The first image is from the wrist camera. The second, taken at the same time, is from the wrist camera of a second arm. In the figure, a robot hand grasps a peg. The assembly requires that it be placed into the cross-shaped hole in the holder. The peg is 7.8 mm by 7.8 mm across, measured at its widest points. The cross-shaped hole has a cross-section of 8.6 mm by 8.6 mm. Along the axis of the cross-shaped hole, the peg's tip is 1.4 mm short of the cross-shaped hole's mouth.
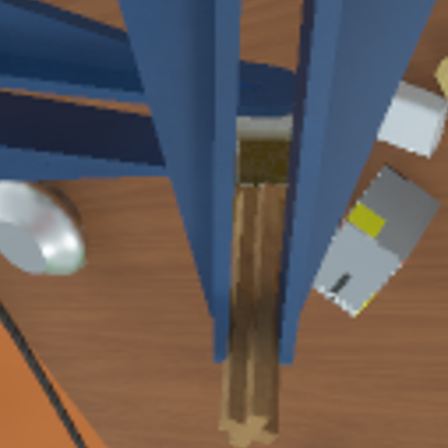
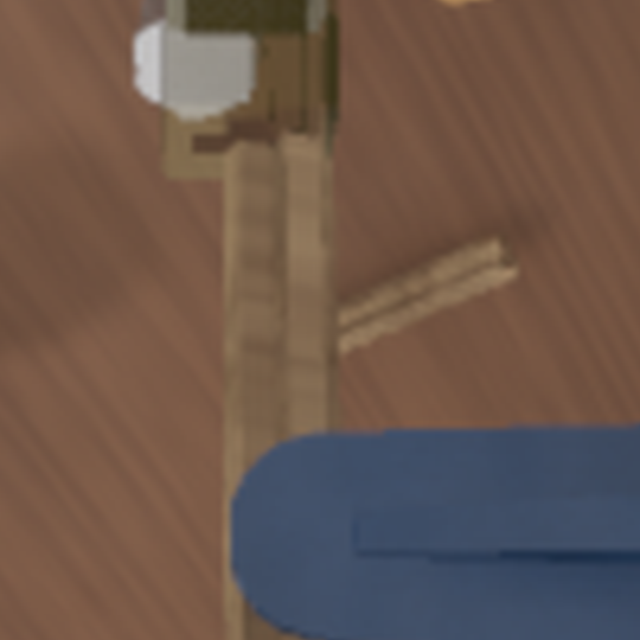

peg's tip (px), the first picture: (261, 201)
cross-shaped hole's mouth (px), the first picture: (266, 206)
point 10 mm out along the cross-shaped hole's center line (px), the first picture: (266, 245)
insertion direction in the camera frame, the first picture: [0.04, -0.79, 0.61]
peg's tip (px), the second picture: (278, 154)
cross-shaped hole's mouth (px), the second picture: (248, 143)
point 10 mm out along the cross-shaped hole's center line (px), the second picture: (249, 264)
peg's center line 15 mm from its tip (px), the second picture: (281, 338)
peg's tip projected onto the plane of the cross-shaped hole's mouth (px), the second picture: (278, 138)
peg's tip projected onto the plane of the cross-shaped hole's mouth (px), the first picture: (261, 196)
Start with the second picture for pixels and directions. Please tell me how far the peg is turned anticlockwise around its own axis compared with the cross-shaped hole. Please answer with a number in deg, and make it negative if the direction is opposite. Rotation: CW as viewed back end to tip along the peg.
-24
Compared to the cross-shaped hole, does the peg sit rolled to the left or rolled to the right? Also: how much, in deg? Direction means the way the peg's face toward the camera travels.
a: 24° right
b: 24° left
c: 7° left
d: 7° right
a
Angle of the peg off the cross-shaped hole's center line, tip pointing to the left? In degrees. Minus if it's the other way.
0
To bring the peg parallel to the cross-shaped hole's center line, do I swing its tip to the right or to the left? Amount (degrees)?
0°
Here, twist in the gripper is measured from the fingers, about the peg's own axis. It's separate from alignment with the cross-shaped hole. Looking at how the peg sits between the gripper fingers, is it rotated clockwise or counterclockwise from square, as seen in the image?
Clockwise
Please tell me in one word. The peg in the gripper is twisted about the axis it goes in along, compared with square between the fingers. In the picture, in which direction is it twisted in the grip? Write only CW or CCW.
CW
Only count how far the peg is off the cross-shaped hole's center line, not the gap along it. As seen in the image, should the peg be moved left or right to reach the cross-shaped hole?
Left
